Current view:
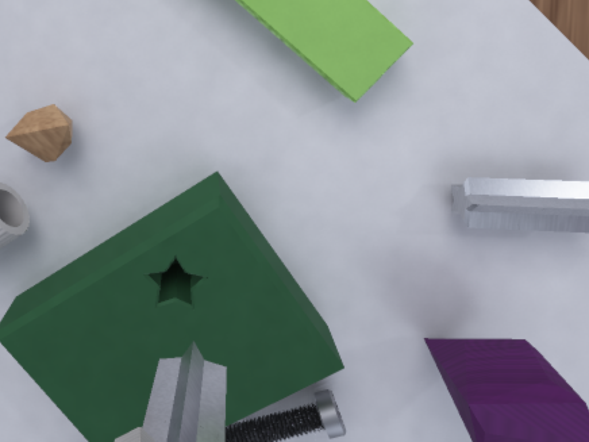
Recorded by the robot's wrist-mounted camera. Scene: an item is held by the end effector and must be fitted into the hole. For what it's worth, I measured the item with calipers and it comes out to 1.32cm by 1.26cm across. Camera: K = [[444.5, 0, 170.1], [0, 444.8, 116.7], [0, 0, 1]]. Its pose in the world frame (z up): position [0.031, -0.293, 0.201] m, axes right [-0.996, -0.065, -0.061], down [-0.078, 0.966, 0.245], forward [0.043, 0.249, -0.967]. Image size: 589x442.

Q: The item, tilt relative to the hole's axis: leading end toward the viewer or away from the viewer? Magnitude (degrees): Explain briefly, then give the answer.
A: Leading end at (192,370)
10 mm back along its center line: (187,409)
If it were straight, that would be at (192,415)
The difference has a component of 5.1 px toward the viewer
At about 4.55 px/mm, that's 5.1 / 4.55 = 1.1 mm
Its tail end leans asin(1.1 / 10) = 6° that way, so its leading end points away from the viewer
Answer: 6° away
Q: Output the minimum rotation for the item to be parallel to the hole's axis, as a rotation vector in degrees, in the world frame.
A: [-6, -5, 0]
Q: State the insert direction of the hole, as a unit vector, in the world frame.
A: [0.00, 0.00, -1.00]
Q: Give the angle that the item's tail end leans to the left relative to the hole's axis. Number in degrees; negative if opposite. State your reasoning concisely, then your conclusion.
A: Leading end at (192,370)
10 mm back along its center line: (187,409)
If it were straight, that would be at (192,415)
The difference has a component of 4.8 px to the left
At about 5.67 px/mm, that's 4.8 / 5.67 = 0.8 mm
Its tail end leans asin(0.8 / 10) = 5° that way, so its leading end points to the right
Answer: +5
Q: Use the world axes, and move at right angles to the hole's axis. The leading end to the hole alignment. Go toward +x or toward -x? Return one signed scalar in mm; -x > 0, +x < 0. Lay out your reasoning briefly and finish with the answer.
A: Move to the right ≈ -4.9 mm, along [-1.00, -0.03, 0.00]
Move away from the viewer ≈ 1.7 mm, along [-0.03, 1.00, 0.00]
x: -4.9 × -1.0 + 1.7 × -0.03 = 4.8 mm
Answer: -4.8
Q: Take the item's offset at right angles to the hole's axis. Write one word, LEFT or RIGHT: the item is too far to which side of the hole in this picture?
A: RIGHT
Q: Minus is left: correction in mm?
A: -4.9 mm
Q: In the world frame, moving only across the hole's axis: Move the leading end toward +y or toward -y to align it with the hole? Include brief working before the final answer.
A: Move to the right ≈ -4.9 mm, along [-1.00, -0.03, 0.00]
Move away from the viewer ≈ 1.7 mm, along [-0.03, 1.00, 0.00]
y: -4.9 × -0.03 + 1.7 × 1.0 = 1.8 mm
Answer: +y
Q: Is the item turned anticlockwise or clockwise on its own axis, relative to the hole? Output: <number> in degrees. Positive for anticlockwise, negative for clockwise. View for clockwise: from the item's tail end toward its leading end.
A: 0
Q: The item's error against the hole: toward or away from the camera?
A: Toward
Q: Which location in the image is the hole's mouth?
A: (175,285)
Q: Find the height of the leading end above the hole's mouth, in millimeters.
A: 29.5
